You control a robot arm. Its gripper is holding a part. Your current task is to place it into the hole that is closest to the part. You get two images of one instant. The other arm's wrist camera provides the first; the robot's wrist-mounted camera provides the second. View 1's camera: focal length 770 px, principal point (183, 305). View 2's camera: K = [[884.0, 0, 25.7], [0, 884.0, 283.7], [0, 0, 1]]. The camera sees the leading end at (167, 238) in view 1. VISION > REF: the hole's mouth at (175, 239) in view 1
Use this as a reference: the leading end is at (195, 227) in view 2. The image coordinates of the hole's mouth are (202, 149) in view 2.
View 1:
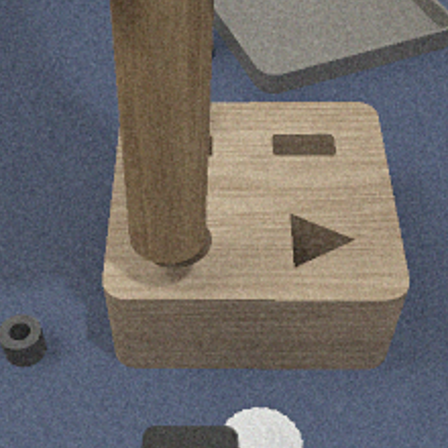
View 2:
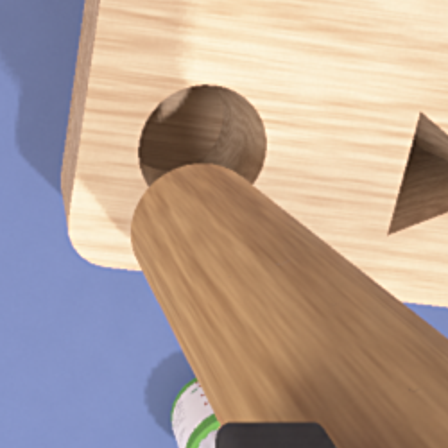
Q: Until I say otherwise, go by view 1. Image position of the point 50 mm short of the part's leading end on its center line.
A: (164, 130)

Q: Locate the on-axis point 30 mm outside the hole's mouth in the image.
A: (172, 184)

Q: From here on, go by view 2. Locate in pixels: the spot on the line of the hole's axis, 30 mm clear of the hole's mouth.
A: (232, 179)

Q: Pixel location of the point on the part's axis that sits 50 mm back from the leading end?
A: (265, 312)

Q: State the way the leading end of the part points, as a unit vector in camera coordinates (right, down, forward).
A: [-0.03, -0.32, 0.95]

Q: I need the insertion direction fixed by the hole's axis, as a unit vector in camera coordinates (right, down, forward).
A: [0.00, -0.33, 0.94]

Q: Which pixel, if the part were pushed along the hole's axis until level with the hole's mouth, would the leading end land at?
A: (182, 208)

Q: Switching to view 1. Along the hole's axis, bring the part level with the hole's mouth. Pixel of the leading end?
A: (169, 266)

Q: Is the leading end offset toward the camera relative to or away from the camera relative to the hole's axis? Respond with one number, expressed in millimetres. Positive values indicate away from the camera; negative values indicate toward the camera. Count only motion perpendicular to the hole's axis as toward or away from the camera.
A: -13.4

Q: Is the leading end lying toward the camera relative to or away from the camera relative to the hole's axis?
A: toward

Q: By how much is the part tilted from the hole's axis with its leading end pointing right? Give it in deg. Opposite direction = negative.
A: -2

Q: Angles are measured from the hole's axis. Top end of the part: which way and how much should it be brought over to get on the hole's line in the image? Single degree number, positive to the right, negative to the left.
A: -2°

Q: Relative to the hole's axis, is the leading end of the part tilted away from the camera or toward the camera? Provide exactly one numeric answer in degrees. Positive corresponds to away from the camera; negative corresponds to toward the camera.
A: -1
